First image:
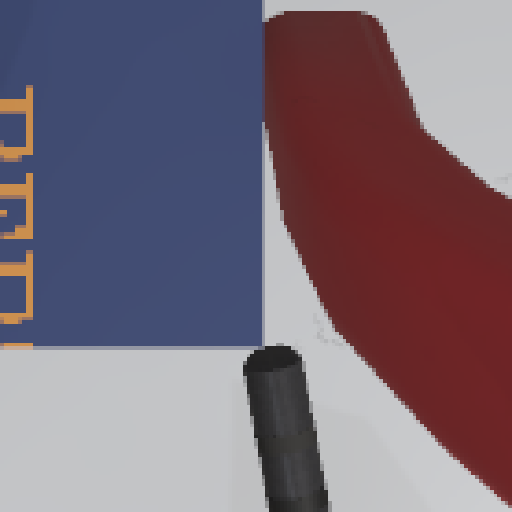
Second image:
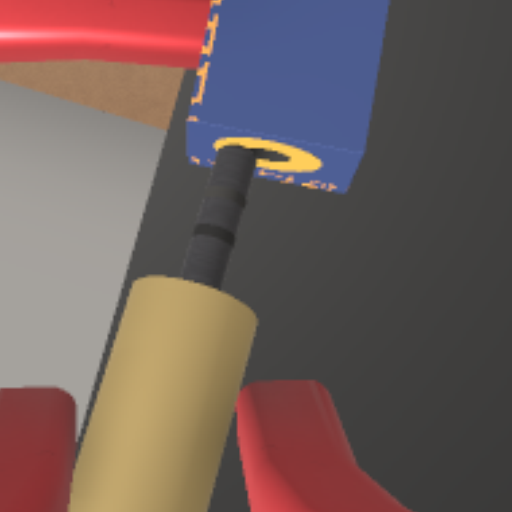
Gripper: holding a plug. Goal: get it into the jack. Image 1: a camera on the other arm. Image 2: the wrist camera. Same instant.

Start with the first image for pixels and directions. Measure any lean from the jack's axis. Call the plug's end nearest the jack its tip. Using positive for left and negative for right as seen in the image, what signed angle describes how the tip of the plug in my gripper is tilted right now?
11°
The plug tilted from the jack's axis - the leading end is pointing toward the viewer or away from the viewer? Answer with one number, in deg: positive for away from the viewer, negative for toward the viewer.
4
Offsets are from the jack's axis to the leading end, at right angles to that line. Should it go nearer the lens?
No
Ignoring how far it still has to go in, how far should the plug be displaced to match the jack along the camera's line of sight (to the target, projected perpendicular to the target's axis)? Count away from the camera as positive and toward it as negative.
+2 mm
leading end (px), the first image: (270, 352)
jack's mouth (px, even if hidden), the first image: (147, 302)
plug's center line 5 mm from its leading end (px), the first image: (286, 439)
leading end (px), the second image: (239, 151)
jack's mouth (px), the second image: (267, 154)
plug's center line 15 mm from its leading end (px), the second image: (191, 316)
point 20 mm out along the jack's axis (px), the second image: (225, 379)
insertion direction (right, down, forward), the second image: [0.20, -0.93, 0.31]
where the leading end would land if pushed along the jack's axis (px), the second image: (243, 128)
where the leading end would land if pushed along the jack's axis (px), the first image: (270, 317)
